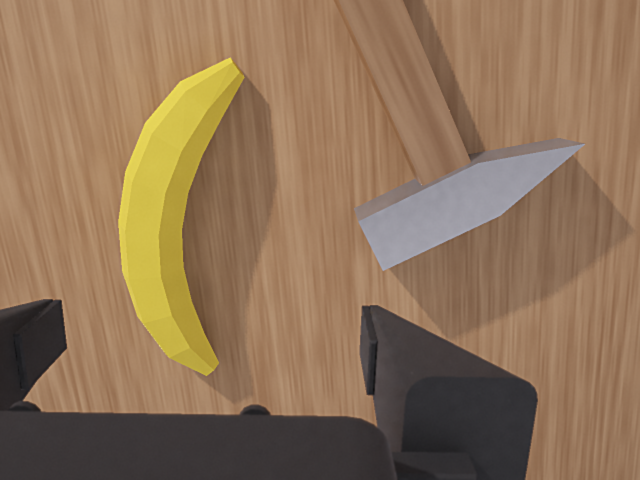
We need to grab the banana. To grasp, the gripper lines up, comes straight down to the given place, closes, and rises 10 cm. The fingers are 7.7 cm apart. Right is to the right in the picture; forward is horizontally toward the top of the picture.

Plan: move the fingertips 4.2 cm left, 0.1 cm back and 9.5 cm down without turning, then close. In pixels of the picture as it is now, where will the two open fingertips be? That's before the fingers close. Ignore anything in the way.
(66, 230) and (245, 234)

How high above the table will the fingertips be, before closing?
0.8 cm

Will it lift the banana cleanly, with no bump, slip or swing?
Yes

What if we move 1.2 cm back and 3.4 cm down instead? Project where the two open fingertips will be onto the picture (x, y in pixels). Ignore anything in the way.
(116, 313) and (350, 317)

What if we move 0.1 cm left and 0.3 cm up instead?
(56, 329) and (358, 334)

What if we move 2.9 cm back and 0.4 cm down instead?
(84, 414) and (357, 418)
